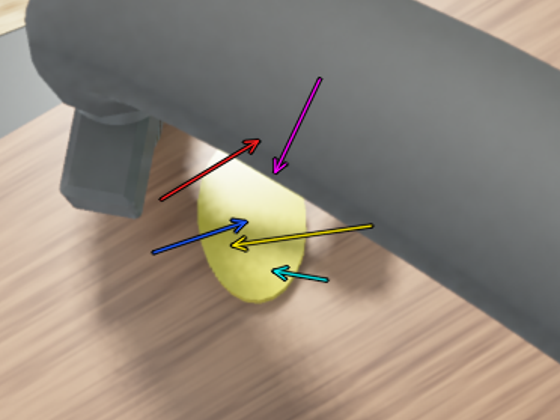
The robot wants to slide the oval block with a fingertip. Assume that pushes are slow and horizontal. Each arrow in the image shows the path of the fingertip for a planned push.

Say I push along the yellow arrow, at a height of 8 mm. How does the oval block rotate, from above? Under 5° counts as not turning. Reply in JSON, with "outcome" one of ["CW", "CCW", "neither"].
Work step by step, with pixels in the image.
The push goes from (371, 225) to (233, 245).
In the image, it goes mostly left.
The center of mass is at (252, 220).
The push's line passes below the center of mass.
Pushing left, below the center of mass, turns it clockwise.
Answer: {"outcome": "CW"}
